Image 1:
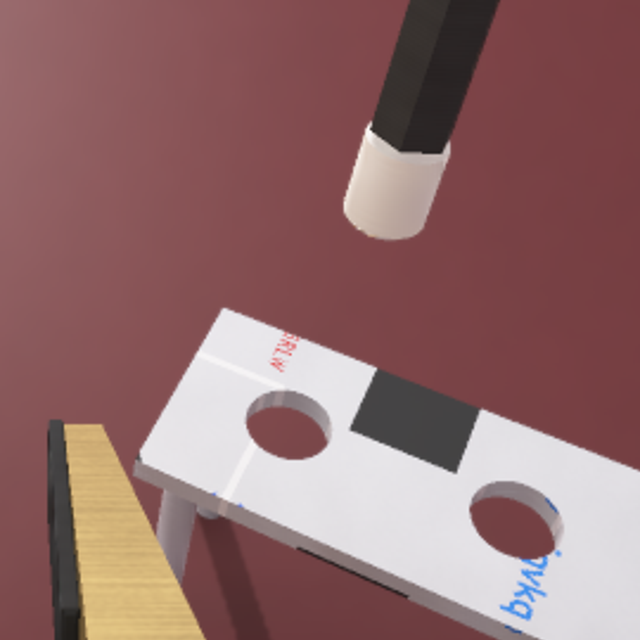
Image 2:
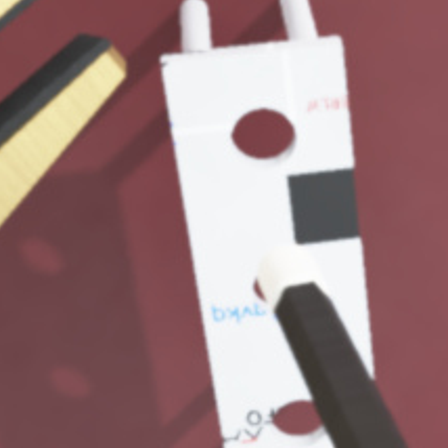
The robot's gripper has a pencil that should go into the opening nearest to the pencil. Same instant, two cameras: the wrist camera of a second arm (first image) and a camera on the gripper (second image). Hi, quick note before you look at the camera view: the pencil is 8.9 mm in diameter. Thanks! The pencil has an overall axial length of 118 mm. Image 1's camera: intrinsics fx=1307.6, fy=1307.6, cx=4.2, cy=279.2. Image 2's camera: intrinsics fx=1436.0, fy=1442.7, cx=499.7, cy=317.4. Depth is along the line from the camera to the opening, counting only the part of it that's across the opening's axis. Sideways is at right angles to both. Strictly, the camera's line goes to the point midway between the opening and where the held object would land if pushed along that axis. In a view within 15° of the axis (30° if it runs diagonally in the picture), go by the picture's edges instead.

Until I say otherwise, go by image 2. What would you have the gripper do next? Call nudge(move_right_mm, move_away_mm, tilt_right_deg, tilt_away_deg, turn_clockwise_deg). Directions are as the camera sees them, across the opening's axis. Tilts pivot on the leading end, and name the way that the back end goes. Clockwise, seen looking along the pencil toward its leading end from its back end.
nudge(-0.1, -3.7, -8, 0, 0)
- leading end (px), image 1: (381, 220)
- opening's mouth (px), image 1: (288, 424)
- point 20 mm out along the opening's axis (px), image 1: (315, 328)
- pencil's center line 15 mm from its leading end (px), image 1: (419, 106)
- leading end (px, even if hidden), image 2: (284, 267)
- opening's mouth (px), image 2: (263, 138)
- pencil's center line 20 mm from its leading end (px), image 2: (315, 332)
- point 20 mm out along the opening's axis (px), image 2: (271, 188)
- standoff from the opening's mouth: 40.4 mm
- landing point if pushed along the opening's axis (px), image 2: (267, 157)
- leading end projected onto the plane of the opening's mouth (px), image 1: (315, 434)

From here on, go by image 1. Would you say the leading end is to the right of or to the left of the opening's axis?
right

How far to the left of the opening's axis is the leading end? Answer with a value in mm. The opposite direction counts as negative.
-3.7
